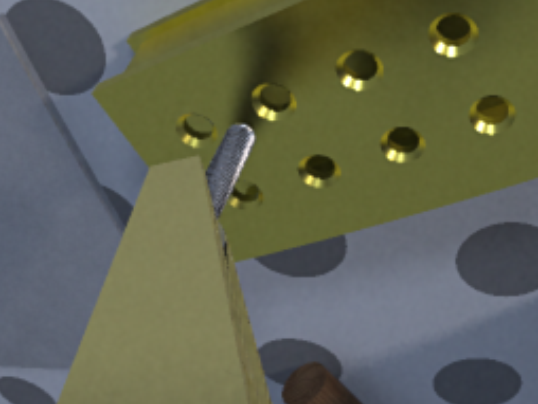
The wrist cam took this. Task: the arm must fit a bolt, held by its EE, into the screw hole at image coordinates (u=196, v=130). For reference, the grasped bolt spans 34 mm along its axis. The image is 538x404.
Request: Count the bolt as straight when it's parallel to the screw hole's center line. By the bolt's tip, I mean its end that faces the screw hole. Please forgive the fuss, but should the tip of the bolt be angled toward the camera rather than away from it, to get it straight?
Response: Yes
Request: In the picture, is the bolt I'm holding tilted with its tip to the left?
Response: No
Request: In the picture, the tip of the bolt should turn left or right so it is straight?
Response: left
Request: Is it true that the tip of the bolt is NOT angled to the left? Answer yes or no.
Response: yes
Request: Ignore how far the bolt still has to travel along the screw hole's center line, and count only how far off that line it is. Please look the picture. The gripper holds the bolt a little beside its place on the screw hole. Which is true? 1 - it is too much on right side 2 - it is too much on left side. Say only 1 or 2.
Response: 1
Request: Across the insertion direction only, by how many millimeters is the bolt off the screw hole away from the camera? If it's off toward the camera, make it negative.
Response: -4.8 mm
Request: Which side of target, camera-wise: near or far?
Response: Near.
